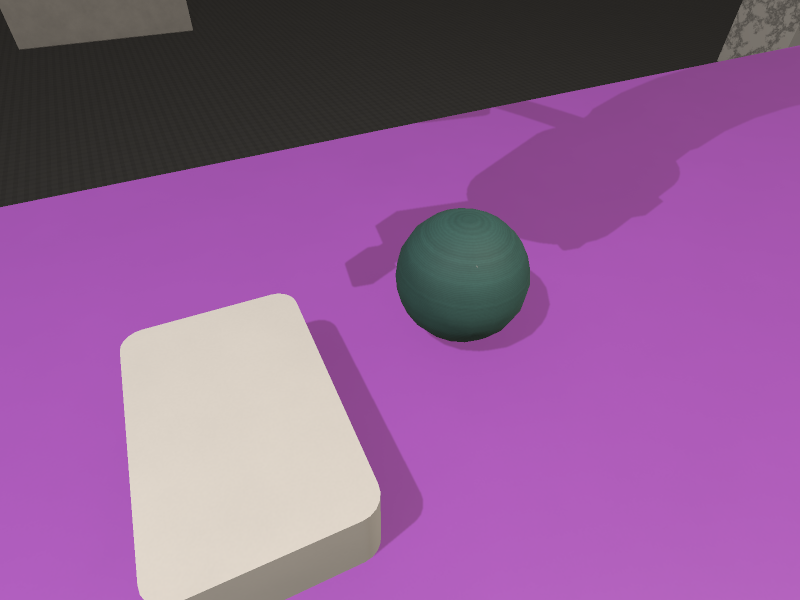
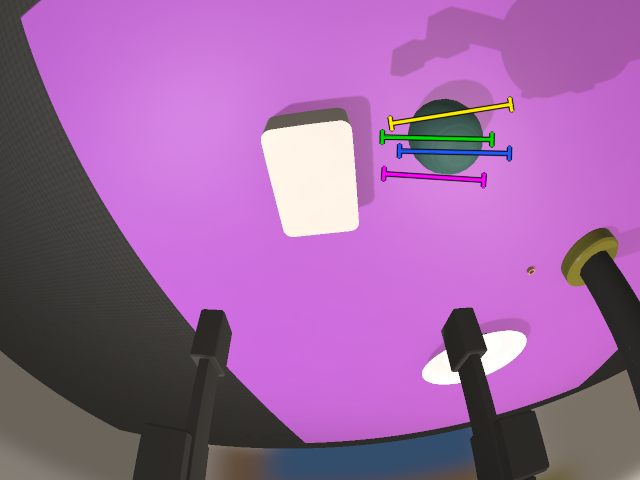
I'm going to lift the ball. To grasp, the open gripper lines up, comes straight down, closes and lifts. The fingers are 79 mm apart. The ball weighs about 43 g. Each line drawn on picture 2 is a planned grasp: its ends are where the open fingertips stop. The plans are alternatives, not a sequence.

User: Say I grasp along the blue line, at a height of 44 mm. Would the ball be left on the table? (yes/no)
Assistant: yes

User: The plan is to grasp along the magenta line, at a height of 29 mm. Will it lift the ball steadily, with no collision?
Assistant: No.

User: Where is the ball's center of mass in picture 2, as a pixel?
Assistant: (445, 136)

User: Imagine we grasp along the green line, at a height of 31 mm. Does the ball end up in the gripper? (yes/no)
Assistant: yes
